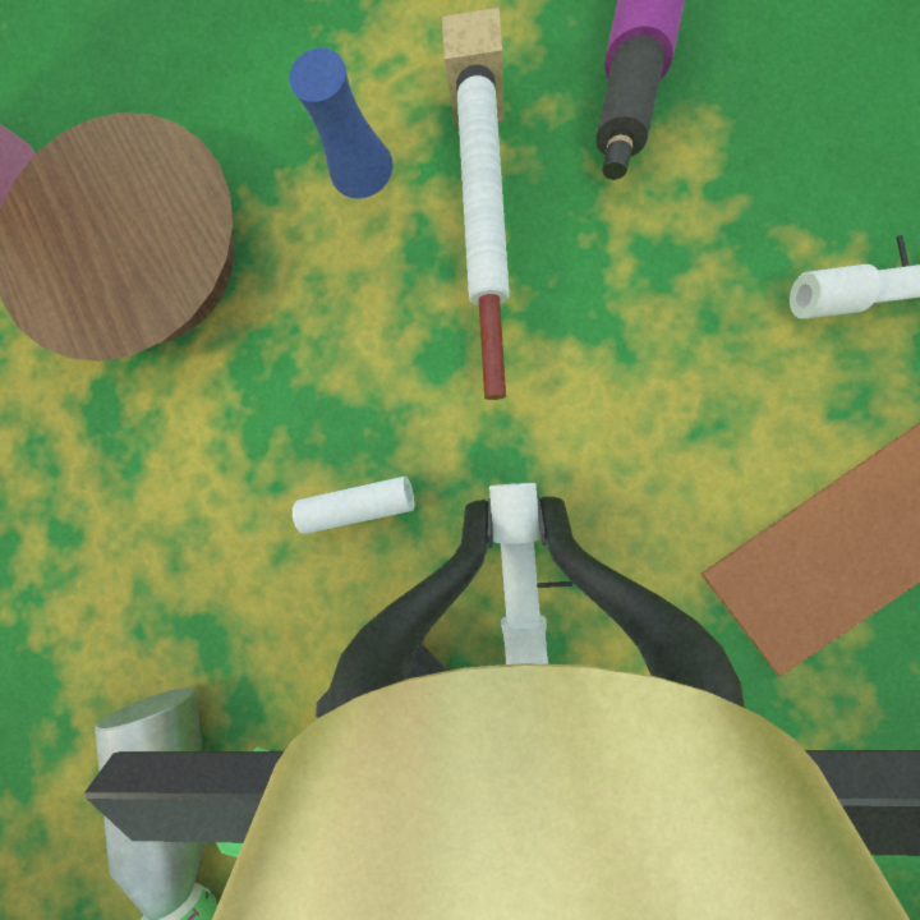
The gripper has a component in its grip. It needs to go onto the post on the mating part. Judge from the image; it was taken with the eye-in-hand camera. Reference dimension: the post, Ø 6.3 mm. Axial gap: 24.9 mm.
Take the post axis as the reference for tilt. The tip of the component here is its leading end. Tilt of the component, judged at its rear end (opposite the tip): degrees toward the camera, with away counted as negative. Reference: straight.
-2.8°
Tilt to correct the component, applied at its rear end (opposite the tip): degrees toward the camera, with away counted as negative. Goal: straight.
2.8°
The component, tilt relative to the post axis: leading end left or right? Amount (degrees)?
left, 0.9 degrees
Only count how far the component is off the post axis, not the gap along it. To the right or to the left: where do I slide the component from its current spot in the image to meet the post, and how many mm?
To the left, 3.2 mm
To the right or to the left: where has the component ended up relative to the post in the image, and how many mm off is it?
To the right, 3.2 mm
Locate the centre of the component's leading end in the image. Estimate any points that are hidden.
[512, 484]
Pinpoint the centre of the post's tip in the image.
[495, 397]
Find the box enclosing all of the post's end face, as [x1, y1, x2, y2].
[484, 394, 506, 399]
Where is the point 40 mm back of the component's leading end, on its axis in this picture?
[524, 630]
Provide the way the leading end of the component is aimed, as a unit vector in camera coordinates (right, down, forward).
[-0.08, -1.00, 0.05]
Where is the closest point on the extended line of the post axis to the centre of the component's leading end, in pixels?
[500, 485]
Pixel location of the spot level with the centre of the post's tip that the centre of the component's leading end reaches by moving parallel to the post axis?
[506, 396]
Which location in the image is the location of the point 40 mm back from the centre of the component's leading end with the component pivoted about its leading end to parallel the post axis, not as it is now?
[522, 633]
